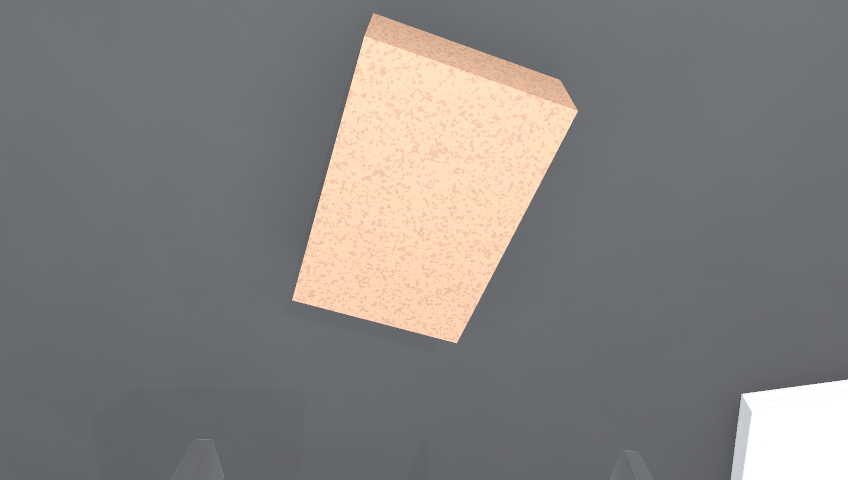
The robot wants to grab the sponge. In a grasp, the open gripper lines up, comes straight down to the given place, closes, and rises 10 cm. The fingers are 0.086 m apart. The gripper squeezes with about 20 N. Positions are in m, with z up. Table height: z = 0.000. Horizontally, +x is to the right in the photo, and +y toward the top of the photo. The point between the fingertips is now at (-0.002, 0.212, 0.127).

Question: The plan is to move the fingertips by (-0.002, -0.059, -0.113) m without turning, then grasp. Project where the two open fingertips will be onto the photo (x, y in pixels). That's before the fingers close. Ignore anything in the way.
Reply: (323, 313) and (516, 319)

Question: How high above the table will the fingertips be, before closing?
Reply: 0.013 m

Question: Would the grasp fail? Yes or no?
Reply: Yes

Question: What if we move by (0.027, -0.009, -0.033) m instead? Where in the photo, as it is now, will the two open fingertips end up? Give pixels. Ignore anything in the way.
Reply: (361, 371) and (673, 380)

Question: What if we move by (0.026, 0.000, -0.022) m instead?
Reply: (351, 381) and (695, 390)

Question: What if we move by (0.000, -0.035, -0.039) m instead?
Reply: (281, 415) and (558, 423)

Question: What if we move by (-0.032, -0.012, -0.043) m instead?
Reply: (165, 351) and (458, 359)
